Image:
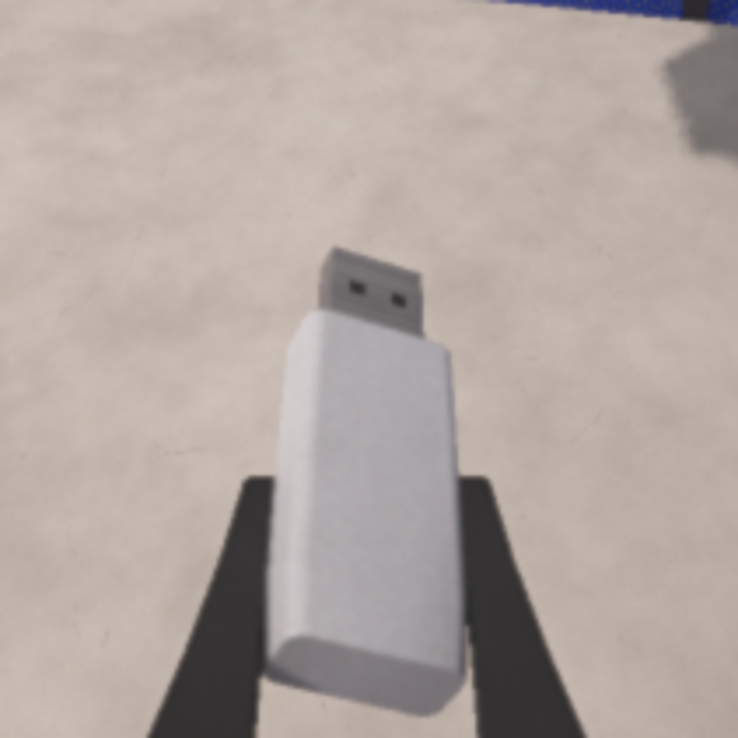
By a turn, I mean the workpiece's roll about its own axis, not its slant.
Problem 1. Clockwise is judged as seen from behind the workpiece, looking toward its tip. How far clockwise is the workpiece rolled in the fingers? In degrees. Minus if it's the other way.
23

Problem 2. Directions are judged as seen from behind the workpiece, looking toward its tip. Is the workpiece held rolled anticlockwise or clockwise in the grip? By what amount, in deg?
Clockwise, 23 deg

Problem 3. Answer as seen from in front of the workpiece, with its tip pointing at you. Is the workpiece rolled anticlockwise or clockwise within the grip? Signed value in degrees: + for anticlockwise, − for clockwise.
23

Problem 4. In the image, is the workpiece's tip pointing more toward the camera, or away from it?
Away

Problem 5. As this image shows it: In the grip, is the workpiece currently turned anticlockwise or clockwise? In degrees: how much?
Clockwise, 23 deg
